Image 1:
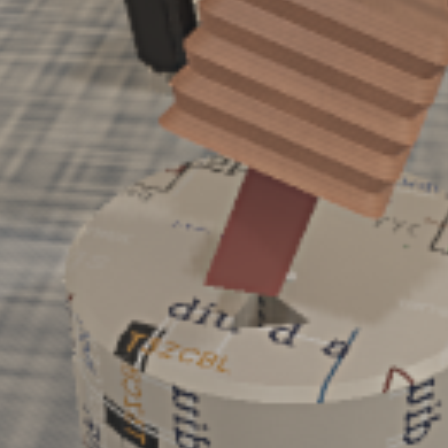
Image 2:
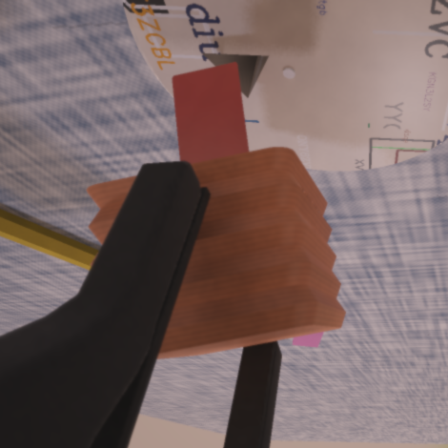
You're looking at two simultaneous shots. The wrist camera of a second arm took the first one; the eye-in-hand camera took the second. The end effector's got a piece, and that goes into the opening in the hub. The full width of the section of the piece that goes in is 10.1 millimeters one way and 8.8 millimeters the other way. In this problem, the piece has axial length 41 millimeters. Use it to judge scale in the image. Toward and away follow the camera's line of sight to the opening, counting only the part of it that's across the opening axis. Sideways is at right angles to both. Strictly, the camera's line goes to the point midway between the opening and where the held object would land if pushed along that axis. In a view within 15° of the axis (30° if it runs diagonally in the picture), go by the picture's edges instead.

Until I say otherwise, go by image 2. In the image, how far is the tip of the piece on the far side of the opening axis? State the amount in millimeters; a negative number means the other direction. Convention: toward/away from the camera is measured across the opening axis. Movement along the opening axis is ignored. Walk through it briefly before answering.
Image 2: tip at (212,78), opening at (239,70)
Image 1: tip at (234,279), opening at (265,311)
Let g be the gap along the axis, d the offset away from image 2's camera, and s the offset to the right in image 2
s ≈ -3.6 mm
In image 2 it looks 2.6 mm out along the axis: 0.69 g + 0.72 d + 0.02 s = 2.6
In image 1 it looks 4.0 mm out along the axis: 0.81 g - 0.42 d + 0.4 s = 4.0
Solving: g = 5.8 mm, d = -1.8 mm
=> -1.8
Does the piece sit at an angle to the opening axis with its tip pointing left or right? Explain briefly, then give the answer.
Tip at (212,78)
30 mm back along its center line: (235,267)
If it were straight, that would be at (163,250)
The difference has a component of 75.3 px right
At about 8.0 px/mm, that's 75.3 / 8.0 = 9.4 mm
Its rear end leans asin(9.4 / 30) = 18° that way, so its tip points left
=> Left
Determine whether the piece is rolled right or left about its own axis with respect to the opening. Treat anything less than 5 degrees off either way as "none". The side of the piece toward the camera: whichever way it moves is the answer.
Left
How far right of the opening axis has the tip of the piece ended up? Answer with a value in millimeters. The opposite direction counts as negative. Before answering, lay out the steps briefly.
Tip at (212,78), opening at (239,70)
Gap along the axis ≈ 5.8 mm
Pushed straight in, it lands at (219,53)
Its miss has a component of 23.9 px left
Scale that way ≈ 6.58 px/mm
Offset = 23.9 / 6.58 = 3.6 mm
=> -3.6
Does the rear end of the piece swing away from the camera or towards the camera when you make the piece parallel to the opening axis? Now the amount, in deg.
Towards, 9 degrees
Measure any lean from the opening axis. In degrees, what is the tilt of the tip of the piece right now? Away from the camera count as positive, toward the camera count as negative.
-9°
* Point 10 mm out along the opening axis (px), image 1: (266,245)
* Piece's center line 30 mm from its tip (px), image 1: (320,60)
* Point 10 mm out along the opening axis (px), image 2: (228,114)
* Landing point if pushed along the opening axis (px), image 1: (235,316)
